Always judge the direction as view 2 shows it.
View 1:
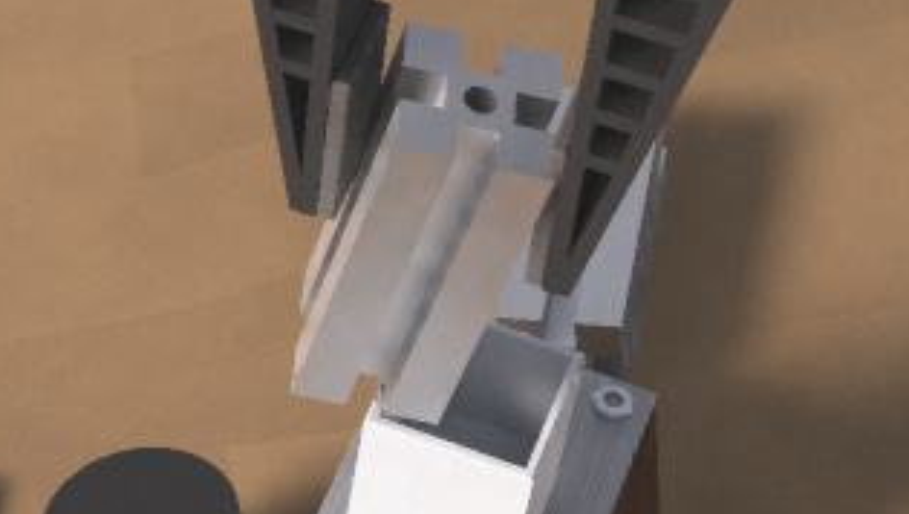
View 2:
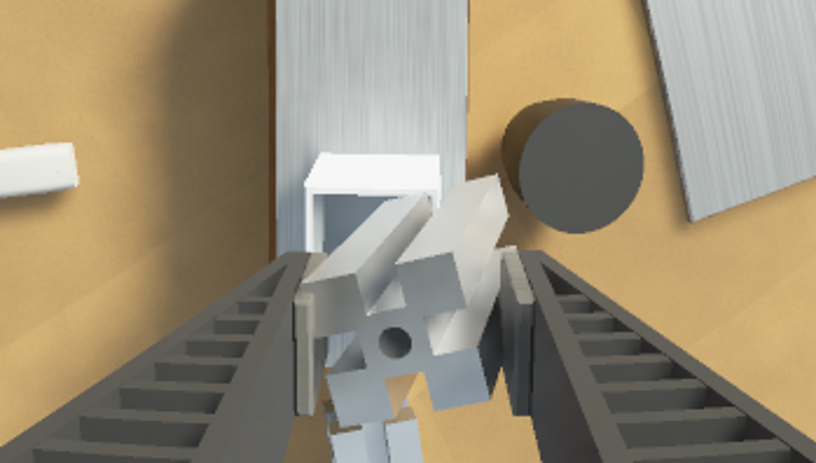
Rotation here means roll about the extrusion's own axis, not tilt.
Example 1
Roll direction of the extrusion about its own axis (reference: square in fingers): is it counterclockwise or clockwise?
Counterclockwise
